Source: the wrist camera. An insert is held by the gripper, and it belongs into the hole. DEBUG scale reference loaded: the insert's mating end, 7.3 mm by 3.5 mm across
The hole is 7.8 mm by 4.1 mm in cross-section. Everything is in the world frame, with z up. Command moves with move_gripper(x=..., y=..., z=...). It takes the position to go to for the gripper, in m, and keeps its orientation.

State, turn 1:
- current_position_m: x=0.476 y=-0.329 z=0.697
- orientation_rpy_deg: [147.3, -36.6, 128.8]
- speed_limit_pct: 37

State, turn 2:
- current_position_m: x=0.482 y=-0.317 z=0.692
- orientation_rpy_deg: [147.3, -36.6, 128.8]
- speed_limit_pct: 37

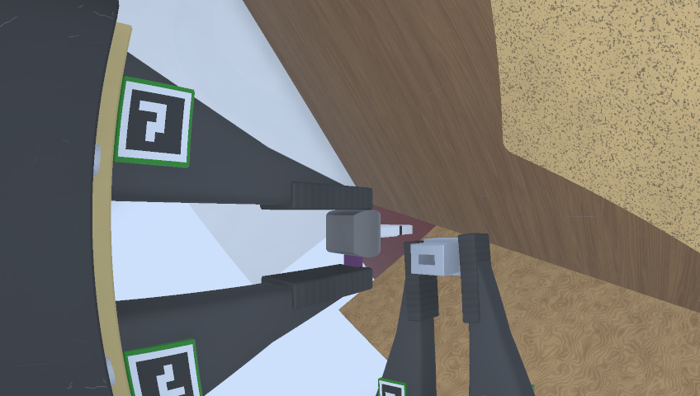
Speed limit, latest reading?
37%

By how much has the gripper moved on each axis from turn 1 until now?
x=0.006 y=0.012 z=-0.005
